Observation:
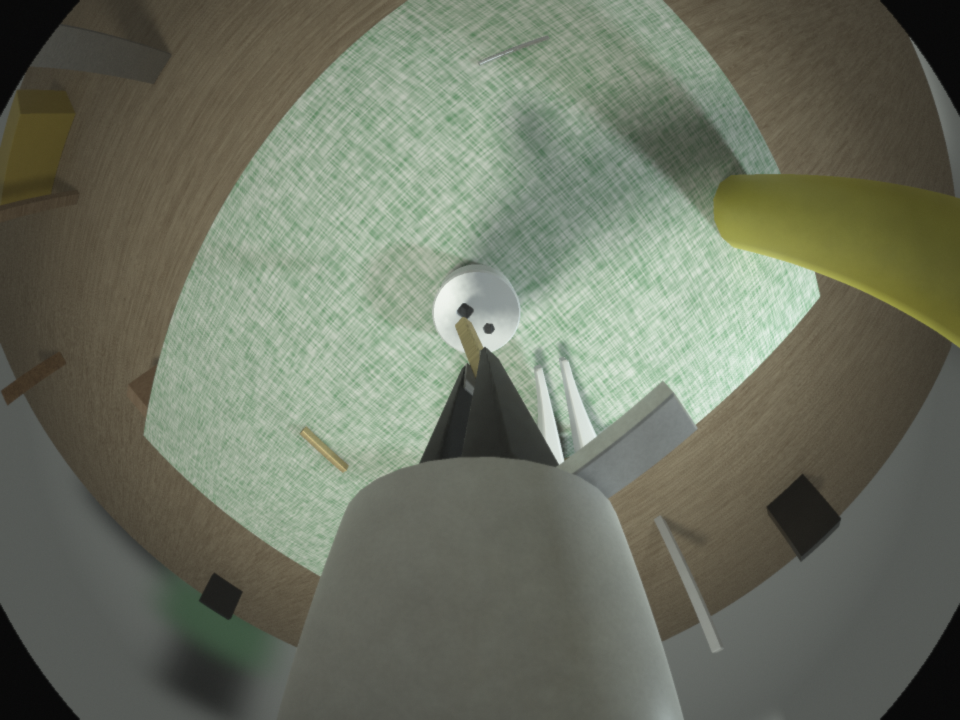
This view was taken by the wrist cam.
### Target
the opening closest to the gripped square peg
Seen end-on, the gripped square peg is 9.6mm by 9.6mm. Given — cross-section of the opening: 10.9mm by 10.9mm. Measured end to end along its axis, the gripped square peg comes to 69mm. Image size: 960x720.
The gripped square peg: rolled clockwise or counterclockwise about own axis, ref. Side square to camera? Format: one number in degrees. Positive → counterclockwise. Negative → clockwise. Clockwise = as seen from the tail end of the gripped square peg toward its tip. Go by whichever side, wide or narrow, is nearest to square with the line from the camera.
+25.8
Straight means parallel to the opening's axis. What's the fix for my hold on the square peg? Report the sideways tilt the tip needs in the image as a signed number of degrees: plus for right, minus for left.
15.2°
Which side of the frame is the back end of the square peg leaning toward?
Right
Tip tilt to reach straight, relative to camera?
10.6° away from the camera.
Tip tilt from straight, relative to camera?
10.6° toward the camera.
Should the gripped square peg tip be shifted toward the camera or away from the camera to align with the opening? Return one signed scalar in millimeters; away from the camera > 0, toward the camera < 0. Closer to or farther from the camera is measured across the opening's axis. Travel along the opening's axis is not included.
0.0
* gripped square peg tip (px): [463, 324]
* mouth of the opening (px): [464, 311]
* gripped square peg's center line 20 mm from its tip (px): [470, 340]
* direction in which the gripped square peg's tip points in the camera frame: [-0.25, -0.58, 0.78]
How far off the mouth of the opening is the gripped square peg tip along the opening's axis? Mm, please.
Hard to tell at this size: about 21 to 49 mm. A closer look would help.
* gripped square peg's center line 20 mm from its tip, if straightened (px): [462, 334]
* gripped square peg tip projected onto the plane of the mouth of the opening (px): [464, 311]
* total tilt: 18.5°
